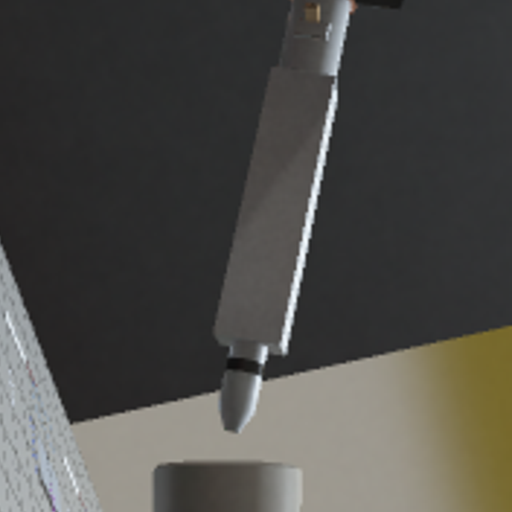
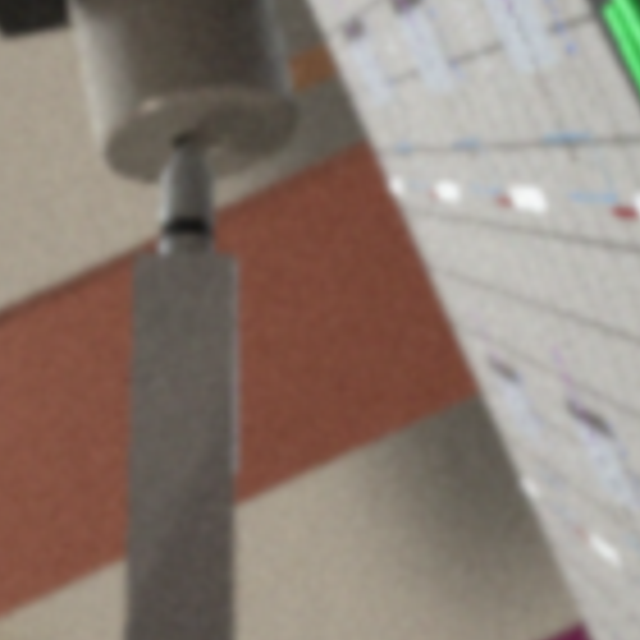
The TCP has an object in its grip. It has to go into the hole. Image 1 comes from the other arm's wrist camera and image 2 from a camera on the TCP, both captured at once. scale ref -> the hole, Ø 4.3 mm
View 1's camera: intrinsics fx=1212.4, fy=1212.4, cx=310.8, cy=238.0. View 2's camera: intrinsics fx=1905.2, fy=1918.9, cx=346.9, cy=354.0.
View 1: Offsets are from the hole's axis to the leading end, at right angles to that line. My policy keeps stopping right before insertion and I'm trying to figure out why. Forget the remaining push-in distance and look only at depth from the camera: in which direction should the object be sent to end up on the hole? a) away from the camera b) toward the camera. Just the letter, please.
a

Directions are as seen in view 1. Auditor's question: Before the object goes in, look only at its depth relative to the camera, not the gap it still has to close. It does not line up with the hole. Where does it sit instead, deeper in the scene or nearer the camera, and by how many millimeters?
Nearer the camera, 5 mm

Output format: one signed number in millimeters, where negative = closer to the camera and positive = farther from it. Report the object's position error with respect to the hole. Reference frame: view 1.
-5

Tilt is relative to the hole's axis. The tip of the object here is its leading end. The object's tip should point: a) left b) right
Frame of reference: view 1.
b

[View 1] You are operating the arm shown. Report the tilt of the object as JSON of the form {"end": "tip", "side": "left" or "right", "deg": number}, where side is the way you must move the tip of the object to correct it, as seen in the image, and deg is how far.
{"end": "tip", "side": "right", "deg": 11}

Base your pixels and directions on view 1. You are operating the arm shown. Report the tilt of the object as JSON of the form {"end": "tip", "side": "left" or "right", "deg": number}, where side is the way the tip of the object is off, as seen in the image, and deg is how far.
{"end": "tip", "side": "left", "deg": 11}
